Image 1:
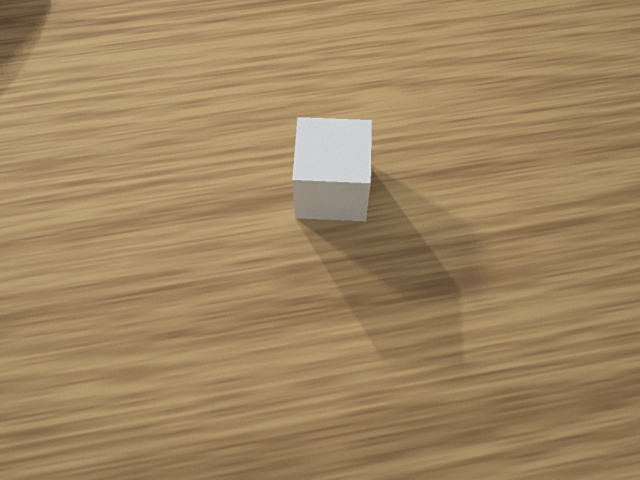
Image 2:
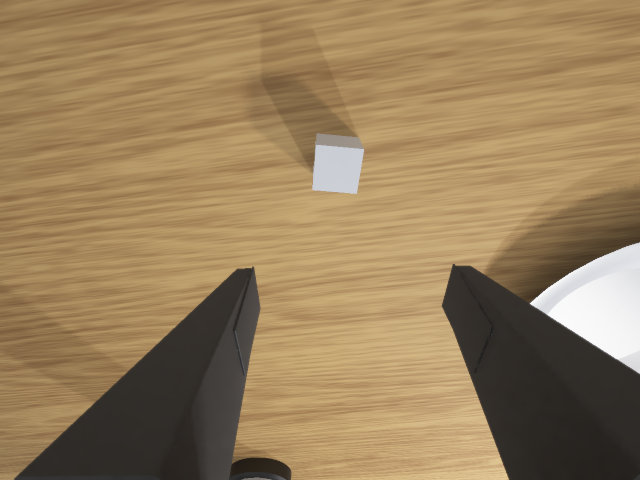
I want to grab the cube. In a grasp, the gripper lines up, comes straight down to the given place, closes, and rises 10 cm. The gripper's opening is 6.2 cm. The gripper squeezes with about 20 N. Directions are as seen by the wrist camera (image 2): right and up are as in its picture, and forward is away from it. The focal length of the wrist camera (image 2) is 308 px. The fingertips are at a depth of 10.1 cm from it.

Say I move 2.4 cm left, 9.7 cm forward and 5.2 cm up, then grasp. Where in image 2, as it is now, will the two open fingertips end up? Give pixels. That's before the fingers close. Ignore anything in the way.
(250, 183) and (347, 182)

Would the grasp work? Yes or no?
No
